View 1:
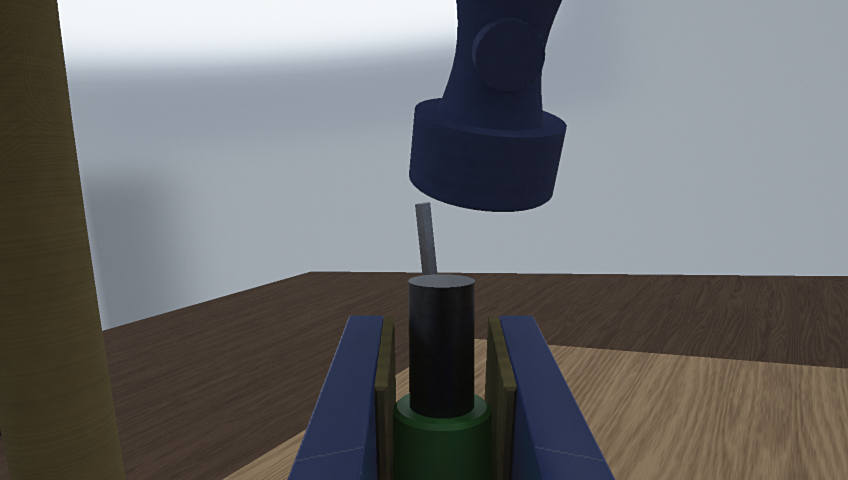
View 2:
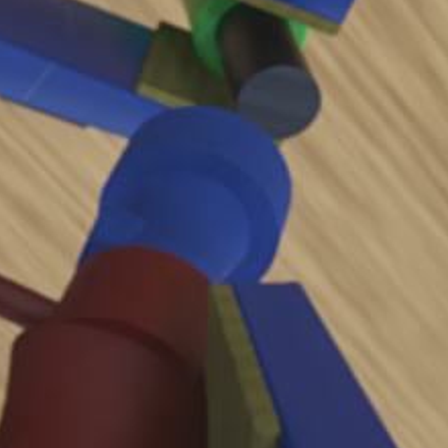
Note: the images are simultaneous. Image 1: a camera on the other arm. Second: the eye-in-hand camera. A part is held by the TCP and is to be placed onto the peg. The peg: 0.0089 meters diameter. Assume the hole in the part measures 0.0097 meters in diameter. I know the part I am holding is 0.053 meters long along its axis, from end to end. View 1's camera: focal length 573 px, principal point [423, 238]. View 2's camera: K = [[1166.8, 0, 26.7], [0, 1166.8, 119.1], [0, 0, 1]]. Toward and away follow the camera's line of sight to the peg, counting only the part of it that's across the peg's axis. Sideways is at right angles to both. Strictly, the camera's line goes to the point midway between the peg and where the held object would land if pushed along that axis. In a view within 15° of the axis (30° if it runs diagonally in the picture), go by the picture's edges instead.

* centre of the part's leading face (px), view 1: [480, 183]
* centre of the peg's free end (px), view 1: [441, 280]
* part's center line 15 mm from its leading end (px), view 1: [499, 50]
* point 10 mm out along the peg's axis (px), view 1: [441, 205]
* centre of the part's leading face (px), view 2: [205, 181]
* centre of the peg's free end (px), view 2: [279, 103]
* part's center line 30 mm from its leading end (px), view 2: [119, 380]
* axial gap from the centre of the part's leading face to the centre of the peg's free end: 13.1 mm
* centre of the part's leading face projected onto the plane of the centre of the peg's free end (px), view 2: [188, 115]
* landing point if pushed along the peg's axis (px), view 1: [479, 294]
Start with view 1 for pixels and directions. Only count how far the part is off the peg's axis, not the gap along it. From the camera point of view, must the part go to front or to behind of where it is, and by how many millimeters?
To behind, 8.3 mm
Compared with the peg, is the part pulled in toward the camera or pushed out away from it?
Pulled in
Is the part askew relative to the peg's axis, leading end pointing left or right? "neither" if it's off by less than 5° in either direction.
left
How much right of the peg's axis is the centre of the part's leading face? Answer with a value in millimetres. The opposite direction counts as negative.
4.8
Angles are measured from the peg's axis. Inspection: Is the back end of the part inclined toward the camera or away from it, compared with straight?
The back end is inclined 19° toward the camera.
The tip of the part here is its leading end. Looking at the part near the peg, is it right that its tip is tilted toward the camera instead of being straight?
No
